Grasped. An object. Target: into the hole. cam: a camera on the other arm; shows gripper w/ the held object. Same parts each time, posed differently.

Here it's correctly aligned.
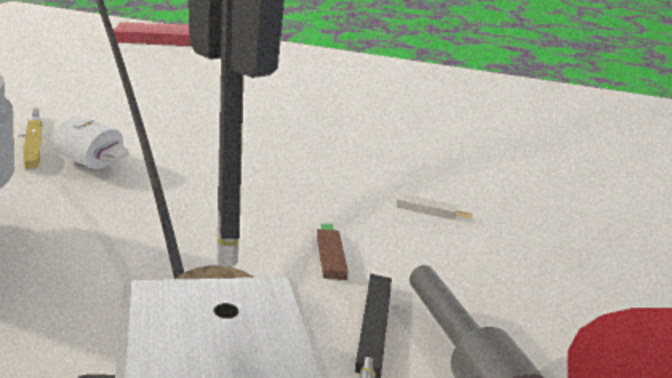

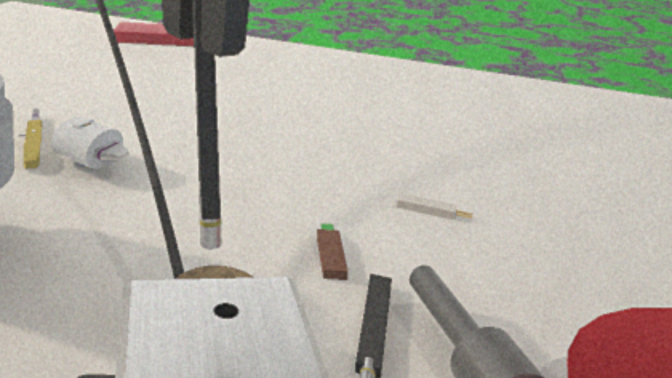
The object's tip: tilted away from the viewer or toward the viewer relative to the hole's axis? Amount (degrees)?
4° toward
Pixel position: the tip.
(211, 244)
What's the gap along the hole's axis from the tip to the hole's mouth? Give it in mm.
12 mm

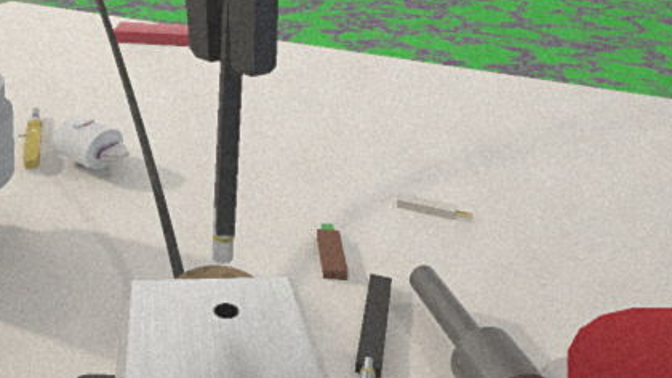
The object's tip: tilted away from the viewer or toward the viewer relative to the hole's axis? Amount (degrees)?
0°
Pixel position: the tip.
(222, 258)
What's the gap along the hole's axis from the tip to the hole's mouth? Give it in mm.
8 mm

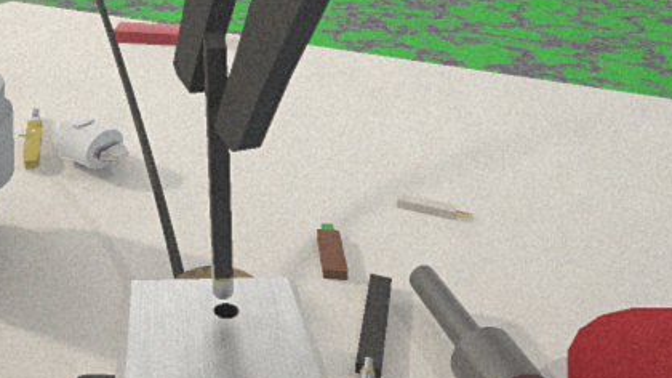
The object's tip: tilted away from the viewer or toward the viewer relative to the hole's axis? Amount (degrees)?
11° away
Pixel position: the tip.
(223, 291)
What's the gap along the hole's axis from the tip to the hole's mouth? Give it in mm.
3 mm

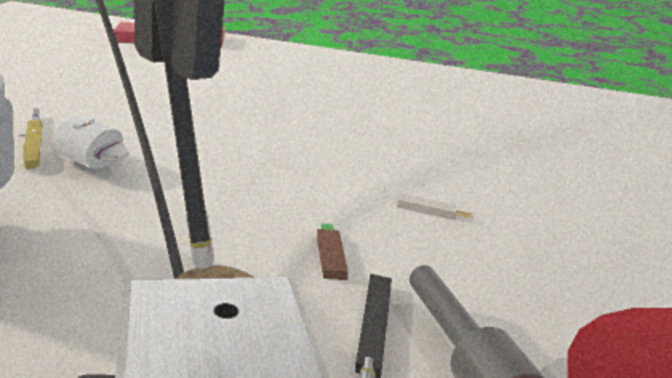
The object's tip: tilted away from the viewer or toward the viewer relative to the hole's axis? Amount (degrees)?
5° away
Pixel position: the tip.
(203, 261)
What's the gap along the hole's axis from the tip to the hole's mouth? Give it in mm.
10 mm

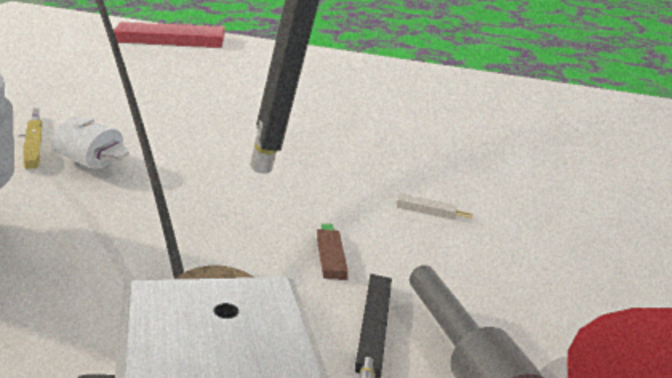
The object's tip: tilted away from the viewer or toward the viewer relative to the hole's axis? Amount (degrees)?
15° away
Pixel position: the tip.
(261, 166)
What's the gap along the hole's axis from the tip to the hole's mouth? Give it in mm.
29 mm

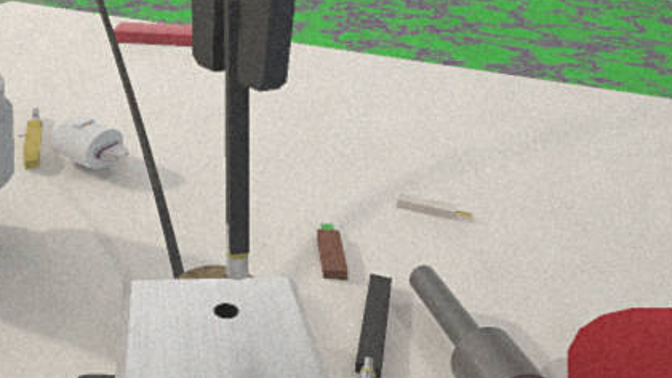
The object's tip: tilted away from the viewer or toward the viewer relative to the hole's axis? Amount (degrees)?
4° away
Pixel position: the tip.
(237, 273)
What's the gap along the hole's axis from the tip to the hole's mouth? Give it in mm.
9 mm

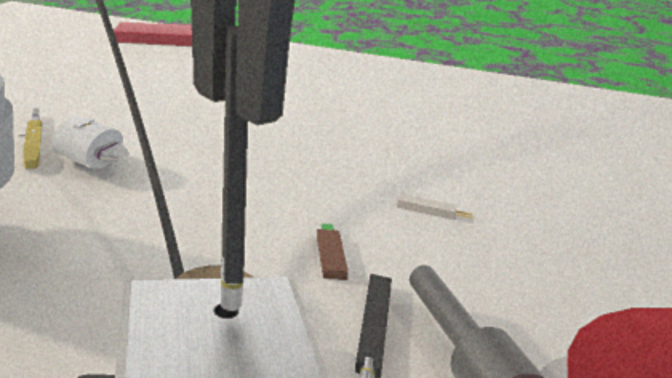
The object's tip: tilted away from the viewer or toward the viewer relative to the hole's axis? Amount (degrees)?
0°
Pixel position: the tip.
(231, 303)
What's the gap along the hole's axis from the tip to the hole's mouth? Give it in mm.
2 mm
